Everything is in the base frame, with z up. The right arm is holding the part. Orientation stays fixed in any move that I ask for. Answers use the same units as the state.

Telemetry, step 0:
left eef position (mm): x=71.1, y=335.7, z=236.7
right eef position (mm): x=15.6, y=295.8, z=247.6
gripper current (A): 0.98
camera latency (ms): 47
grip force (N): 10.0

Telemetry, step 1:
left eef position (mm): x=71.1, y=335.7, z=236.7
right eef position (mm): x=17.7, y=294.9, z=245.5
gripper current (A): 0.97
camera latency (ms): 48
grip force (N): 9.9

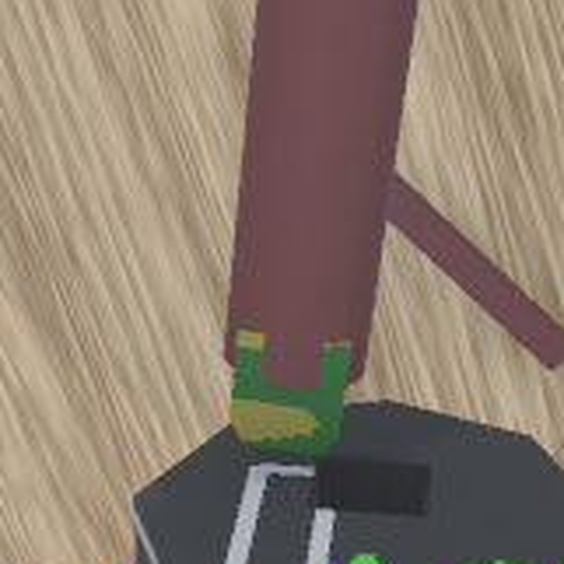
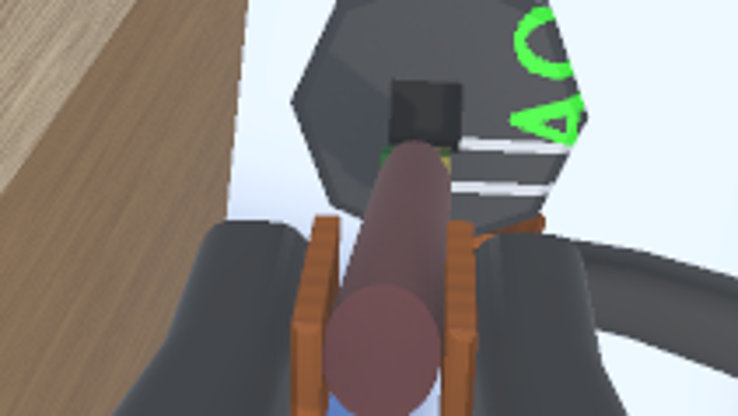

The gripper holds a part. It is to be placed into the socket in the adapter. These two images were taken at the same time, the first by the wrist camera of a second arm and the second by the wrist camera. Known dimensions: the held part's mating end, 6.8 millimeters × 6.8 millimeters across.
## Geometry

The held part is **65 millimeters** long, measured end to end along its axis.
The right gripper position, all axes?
x=17.7, y=294.9, z=245.5
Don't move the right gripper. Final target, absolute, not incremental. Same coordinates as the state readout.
x=17.7, y=294.9, z=245.5
